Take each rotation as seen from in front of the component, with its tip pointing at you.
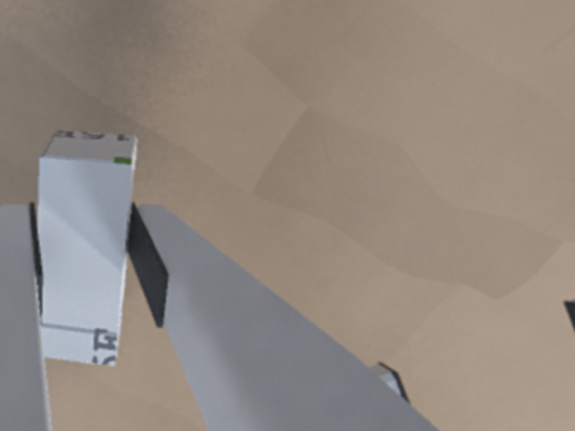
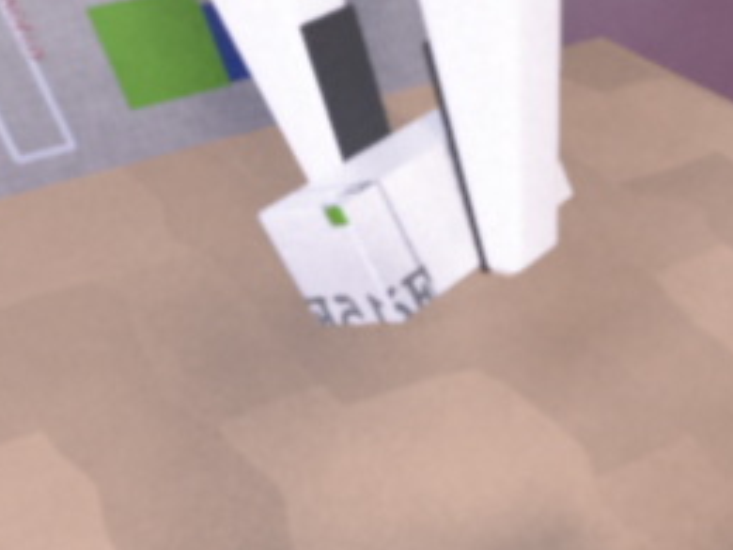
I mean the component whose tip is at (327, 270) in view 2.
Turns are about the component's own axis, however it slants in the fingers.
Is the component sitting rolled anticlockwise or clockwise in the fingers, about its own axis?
anticlockwise

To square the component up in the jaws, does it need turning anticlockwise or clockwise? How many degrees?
clockwise, 14°
